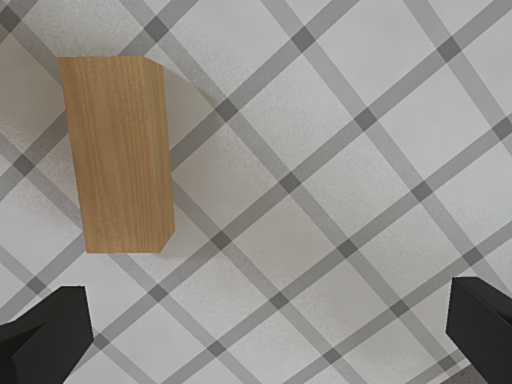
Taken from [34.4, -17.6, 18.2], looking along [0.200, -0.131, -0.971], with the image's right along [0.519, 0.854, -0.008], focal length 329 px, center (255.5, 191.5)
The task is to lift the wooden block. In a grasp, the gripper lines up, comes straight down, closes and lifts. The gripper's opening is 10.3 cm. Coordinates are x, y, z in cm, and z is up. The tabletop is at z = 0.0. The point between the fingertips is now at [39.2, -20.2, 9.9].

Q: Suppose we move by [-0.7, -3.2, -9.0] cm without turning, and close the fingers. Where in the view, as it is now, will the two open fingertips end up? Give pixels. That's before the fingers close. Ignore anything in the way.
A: [117, 234] and [299, 229]

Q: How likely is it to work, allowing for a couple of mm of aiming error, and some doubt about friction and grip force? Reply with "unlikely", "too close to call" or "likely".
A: unlikely
